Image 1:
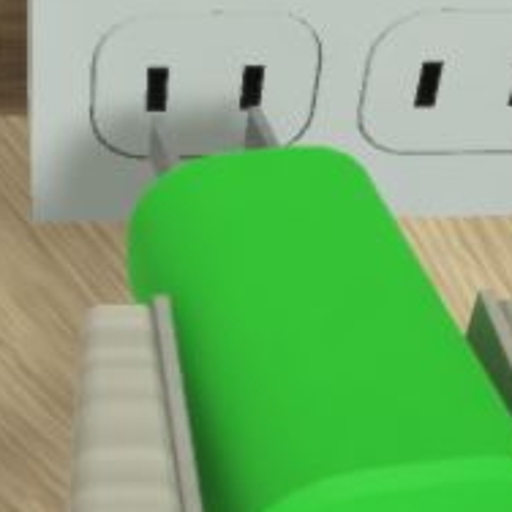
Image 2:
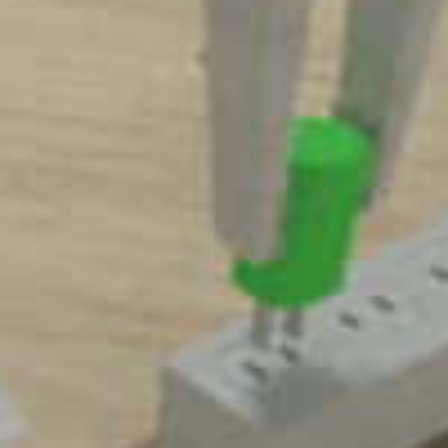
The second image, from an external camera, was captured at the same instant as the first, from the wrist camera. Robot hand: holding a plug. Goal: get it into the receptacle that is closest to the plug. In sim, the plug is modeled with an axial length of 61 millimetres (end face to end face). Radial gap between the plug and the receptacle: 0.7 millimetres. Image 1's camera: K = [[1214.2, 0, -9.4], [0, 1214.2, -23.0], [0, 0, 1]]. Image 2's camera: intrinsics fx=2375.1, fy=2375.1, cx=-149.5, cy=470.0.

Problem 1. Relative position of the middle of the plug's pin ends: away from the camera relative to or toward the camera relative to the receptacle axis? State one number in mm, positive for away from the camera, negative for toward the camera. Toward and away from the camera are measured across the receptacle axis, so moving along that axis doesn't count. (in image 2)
-1.5
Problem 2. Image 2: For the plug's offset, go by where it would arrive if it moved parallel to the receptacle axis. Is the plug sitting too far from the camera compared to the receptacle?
No
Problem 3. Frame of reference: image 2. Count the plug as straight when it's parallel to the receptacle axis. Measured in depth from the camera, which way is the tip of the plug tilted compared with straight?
Toward the camera
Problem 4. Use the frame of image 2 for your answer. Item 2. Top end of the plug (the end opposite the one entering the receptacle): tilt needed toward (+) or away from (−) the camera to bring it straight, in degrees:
6°
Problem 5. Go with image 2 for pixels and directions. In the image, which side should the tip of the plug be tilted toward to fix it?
Right
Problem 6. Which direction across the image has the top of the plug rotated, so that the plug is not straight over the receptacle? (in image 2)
Right
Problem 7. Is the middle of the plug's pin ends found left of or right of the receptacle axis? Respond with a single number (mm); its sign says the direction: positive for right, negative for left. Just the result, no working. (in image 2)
0.0
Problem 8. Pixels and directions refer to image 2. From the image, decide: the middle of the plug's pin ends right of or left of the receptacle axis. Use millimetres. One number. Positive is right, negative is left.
0.0
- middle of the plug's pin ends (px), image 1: (203, 128)
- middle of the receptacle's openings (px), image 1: (204, 88)
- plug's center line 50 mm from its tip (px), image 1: (348, 459)
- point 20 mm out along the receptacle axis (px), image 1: (229, 190)
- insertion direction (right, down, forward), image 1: [0.00, -0.53, 0.85]
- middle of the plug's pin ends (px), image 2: (273, 343)
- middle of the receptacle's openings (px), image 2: (272, 361)
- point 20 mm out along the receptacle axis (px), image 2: (277, 301)
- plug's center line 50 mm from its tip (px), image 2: (306, 177)
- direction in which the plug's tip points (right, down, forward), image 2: [-0.07, 0.82, 0.57]
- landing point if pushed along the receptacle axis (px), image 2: (271, 364)
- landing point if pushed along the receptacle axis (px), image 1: (195, 94)
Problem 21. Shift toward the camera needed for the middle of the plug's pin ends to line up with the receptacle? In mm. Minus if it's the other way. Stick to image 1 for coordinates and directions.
0.7
